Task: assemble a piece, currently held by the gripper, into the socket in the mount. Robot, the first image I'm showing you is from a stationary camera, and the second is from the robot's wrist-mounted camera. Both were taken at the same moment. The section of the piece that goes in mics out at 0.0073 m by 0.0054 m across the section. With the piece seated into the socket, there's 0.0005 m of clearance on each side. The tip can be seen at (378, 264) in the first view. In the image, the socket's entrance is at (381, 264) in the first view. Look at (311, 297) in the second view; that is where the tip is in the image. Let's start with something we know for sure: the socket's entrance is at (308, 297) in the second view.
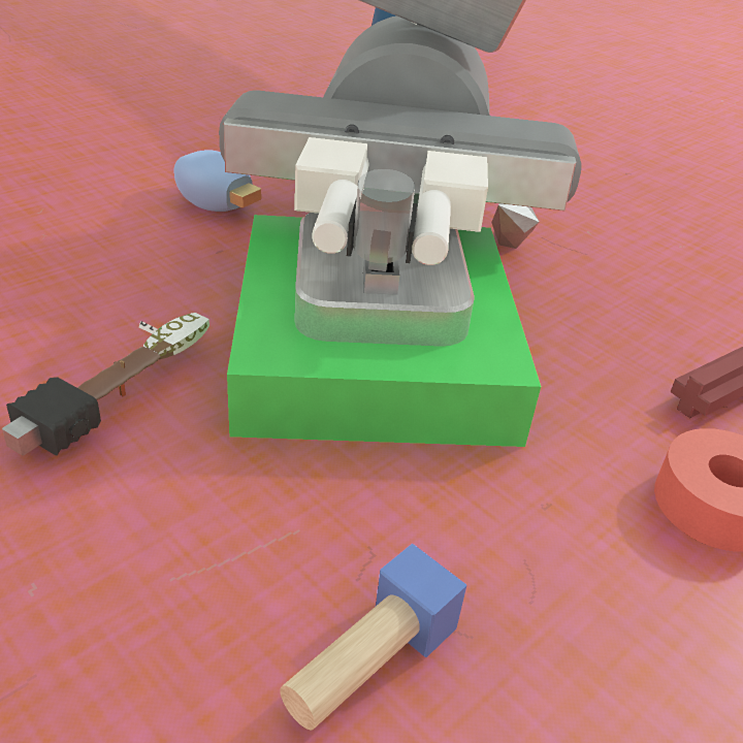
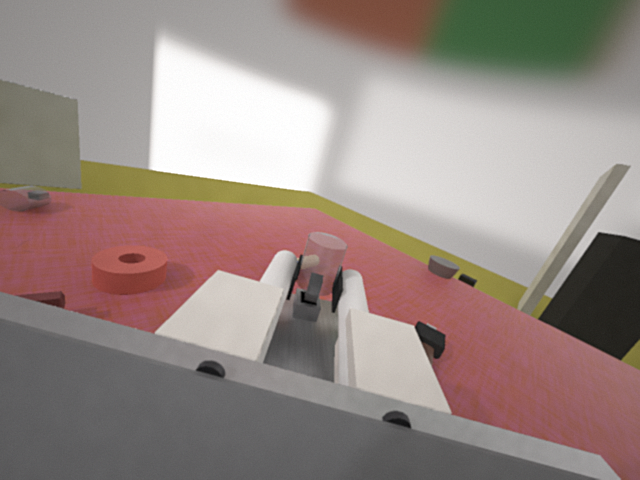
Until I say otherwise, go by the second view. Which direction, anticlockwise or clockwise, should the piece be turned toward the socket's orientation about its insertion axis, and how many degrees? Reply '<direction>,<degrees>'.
anticlockwise,8.1

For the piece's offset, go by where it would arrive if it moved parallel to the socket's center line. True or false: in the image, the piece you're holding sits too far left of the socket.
False

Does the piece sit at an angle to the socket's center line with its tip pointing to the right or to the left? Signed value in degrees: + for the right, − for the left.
0.5

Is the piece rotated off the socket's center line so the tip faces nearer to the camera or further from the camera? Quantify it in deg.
nearer, 2.3°
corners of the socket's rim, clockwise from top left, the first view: (371, 257), (391, 258), (392, 271), (372, 270)
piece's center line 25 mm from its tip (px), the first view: (385, 191)
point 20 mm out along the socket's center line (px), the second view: (321, 257)
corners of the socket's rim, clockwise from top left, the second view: (301, 291), (315, 294), (316, 305), (301, 302)
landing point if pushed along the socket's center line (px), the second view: (310, 297)
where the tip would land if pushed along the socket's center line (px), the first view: (378, 265)
